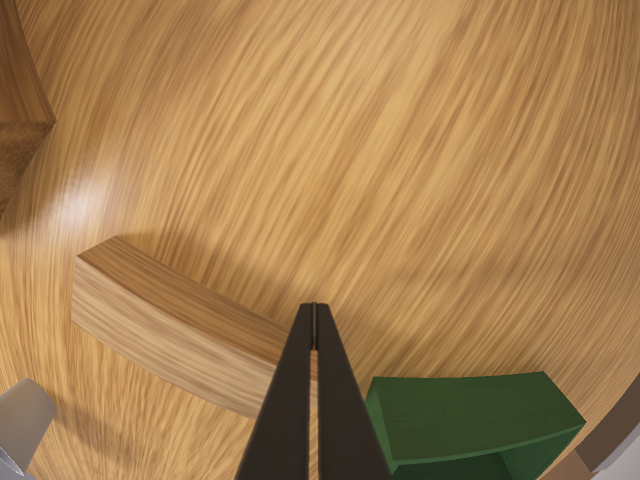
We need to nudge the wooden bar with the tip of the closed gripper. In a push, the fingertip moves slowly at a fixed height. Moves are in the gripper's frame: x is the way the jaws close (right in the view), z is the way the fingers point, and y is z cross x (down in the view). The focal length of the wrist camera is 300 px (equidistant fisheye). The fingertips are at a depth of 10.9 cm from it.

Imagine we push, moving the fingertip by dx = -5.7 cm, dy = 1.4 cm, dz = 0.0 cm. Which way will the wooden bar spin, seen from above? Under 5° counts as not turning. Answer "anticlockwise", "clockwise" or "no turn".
anticlockwise

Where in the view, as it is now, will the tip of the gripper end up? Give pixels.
(177, 331)
